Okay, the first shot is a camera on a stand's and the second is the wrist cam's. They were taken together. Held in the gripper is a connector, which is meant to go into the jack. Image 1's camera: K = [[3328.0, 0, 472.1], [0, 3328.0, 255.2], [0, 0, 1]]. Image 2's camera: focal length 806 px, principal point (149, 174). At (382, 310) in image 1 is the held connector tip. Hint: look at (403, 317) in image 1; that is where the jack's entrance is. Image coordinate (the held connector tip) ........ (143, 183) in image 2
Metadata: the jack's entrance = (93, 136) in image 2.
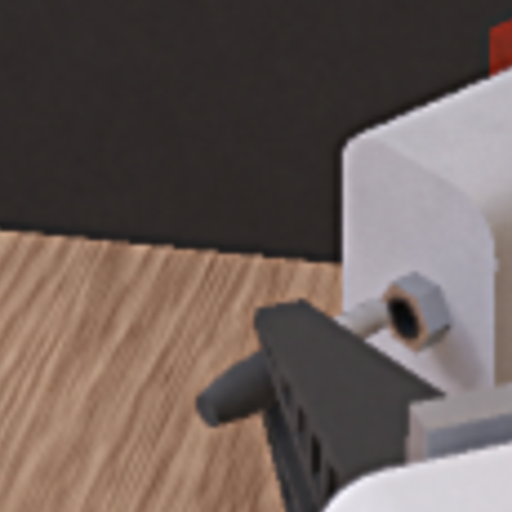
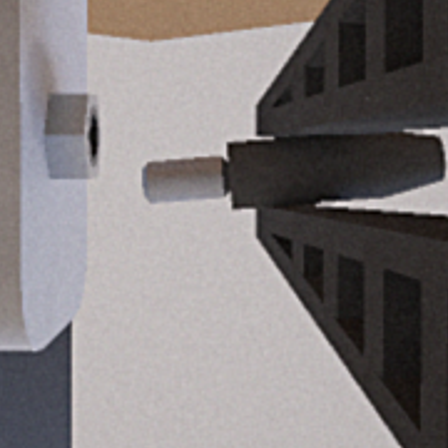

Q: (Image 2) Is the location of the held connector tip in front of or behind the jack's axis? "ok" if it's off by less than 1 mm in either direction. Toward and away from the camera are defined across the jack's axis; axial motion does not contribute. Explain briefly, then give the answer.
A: Image 2: tip at (143, 183), jack at (93, 136)
Image 1: tip at (382, 310), jack at (403, 317)
Let g be the gap along the axis, d the offset away from image 2's camera, and s the offset downward in image 2
s ≈ 6.1 mm
In image 2 it looks 6.4 mm out along the axis: 0.98 g + 0.19 d - 0.01 s = 6.4
In image 1 it looks -2.6 mm across the axis (down is positive): -0.67 d - 0.74 s = -2.6
Solving: g = 7.1 mm, d = -2.9 mm
Answer: in front

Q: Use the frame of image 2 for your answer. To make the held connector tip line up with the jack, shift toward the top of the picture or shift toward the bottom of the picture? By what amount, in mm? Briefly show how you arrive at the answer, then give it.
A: Tip at (143, 183), jack at (93, 136)
Gap along the axis ≈ 7.1 mm
Pushed straight in, it lands at (89, 182)
Its miss has a component of 46.3 px toward the bottom of the picture
Scale that way ≈ 7.6 px/mm
Offset = 46.3 / 7.6 = 6.1 mm
Answer: 6.1 mm up

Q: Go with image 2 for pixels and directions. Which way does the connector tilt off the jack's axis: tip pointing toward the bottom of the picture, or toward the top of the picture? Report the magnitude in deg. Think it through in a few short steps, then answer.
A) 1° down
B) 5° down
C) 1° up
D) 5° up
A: Tip at (143, 183)
30 mm back along its center line: (382, 163)
If it were straight, that would be at (383, 184)
The difference has a component of 21.5 px toward the top of the picture
At about 8.04 px/mm, that's 21.5 / 8.04 = 2.7 mm
Its back end leans asin(2.7 / 30) = 5° that way, so its tip points toward the bottom of the picture
Answer: B

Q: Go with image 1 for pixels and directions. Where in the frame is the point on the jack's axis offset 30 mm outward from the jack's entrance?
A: (263, 385)

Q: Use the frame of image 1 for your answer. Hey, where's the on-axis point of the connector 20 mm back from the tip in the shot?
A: (288, 364)

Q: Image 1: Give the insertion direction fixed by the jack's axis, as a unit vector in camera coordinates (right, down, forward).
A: [0.74, -0.35, 0.57]

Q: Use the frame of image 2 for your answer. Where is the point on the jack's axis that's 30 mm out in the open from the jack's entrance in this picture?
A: (323, 136)

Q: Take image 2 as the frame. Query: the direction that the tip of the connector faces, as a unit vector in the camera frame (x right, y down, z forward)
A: [-0.99, 0.08, 0.12]

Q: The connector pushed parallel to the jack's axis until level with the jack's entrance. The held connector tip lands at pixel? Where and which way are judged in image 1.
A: (415, 294)
